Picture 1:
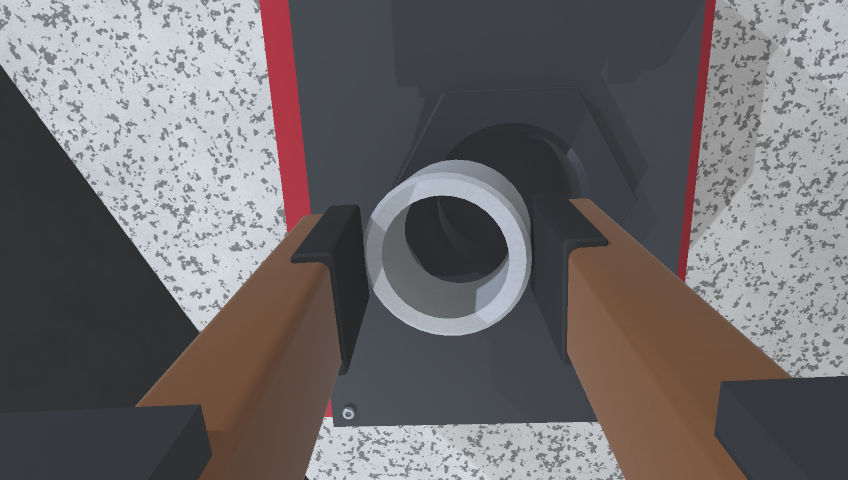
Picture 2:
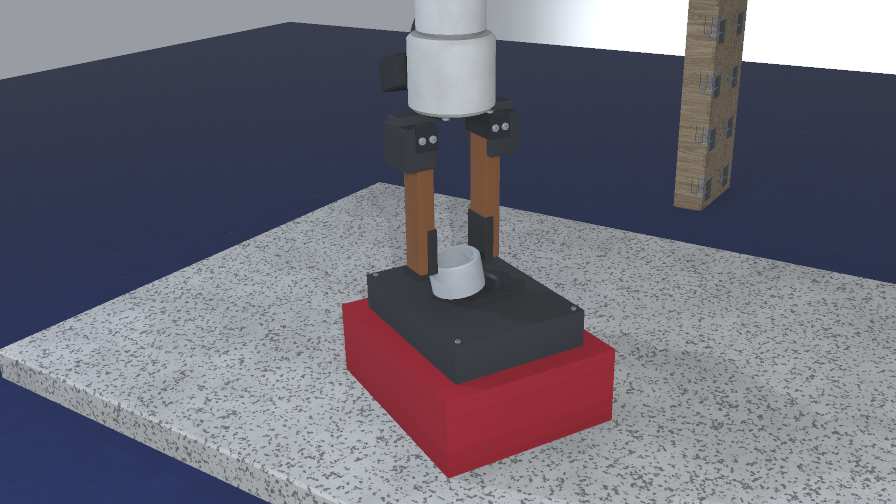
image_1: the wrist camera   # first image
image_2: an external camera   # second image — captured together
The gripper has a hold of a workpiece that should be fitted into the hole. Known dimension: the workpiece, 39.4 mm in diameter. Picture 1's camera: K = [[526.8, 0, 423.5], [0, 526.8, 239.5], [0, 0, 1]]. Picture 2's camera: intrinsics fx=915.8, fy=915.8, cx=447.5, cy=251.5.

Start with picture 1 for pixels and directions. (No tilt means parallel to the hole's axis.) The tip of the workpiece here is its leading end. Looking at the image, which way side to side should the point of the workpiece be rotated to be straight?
Left

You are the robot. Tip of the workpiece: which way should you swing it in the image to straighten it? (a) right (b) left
b

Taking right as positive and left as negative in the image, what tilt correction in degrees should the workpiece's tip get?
-8°

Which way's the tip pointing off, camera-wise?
Away from the camera.

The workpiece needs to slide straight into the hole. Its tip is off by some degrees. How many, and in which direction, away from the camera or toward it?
4 degrees, away from the camera.

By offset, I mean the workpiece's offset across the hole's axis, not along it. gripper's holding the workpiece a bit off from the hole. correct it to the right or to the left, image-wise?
to the right

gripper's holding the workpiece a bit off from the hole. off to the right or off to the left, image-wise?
to the left

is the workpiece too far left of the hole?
yes

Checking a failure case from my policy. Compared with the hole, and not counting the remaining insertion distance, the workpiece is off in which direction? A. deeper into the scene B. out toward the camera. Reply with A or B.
A

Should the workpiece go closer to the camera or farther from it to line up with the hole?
Closer
